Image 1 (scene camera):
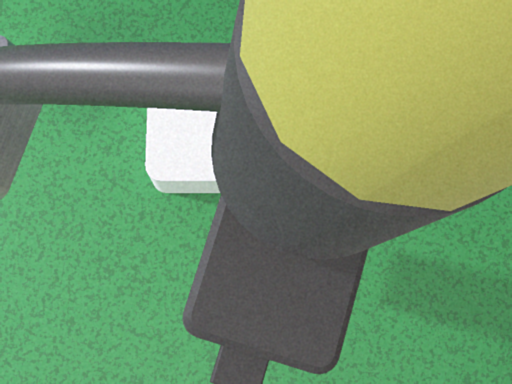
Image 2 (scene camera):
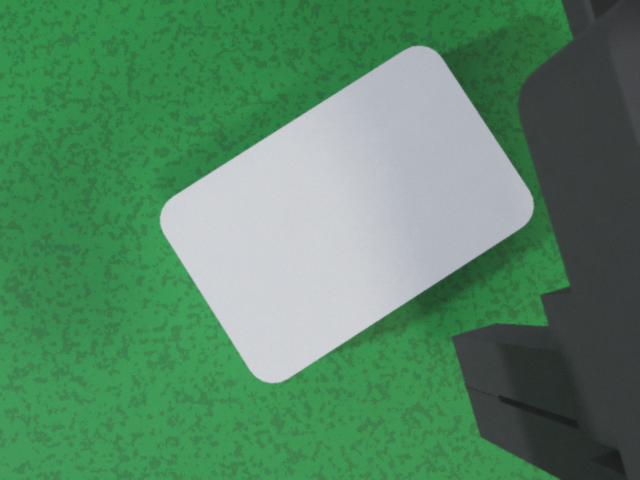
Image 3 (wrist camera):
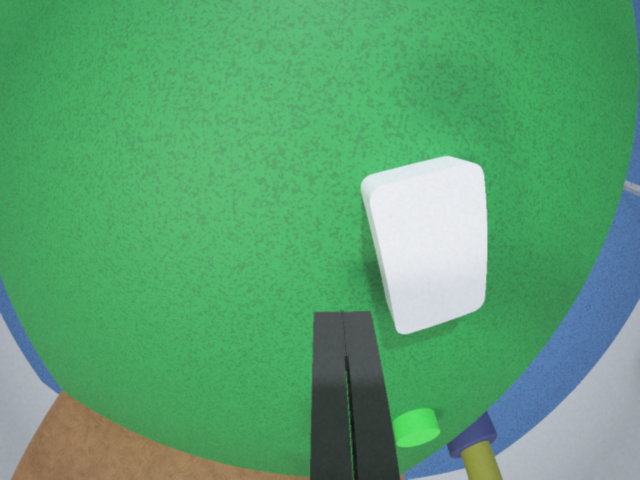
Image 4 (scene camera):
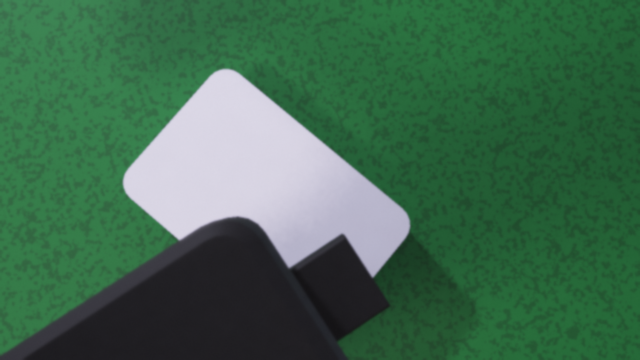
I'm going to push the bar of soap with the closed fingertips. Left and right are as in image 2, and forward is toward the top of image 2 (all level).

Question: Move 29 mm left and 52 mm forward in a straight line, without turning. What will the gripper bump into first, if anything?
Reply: Nothing
